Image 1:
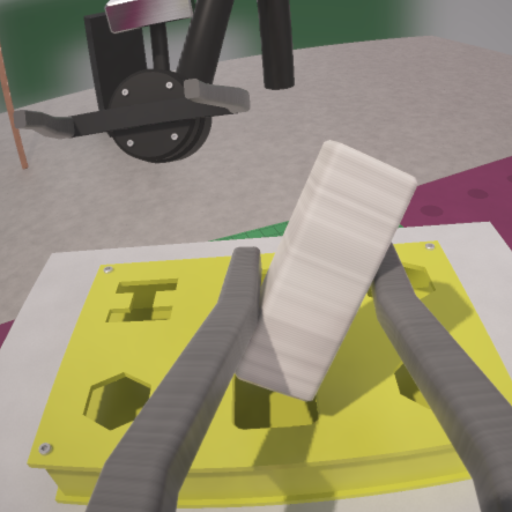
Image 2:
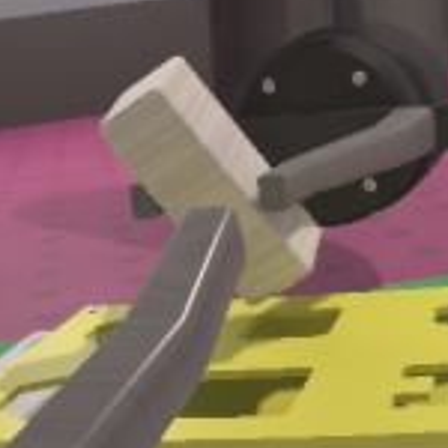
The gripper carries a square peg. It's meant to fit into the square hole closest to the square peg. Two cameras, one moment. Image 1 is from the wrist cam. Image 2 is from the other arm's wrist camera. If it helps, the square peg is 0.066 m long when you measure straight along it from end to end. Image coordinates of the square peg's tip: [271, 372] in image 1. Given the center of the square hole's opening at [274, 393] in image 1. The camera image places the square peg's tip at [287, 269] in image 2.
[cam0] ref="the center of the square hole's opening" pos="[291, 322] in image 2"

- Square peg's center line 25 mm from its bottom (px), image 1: [306, 297]
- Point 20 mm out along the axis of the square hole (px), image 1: [269, 349]
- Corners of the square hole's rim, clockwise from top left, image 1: [234, 367], [311, 361], [319, 422], [233, 428]
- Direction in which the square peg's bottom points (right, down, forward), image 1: [-0.40, 0.90, 0.18]
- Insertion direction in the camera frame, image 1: [0.03, 0.85, 0.53]
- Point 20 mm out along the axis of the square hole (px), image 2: [281, 254]
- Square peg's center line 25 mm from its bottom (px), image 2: [232, 205]
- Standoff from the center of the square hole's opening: 14 mm
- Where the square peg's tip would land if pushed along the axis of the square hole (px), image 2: [294, 318]
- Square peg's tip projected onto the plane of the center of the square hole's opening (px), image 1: [275, 403]
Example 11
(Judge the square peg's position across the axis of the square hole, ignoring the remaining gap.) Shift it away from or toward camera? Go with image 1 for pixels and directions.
Away
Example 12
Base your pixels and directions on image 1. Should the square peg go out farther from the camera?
Yes
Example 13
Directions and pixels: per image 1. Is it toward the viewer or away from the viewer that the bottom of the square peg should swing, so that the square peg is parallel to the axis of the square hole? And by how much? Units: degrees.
18° away
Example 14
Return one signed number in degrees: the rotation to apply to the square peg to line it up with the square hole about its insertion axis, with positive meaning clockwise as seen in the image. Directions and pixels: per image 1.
-4
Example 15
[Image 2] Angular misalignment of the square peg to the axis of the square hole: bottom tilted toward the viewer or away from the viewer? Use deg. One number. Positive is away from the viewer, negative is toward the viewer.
10
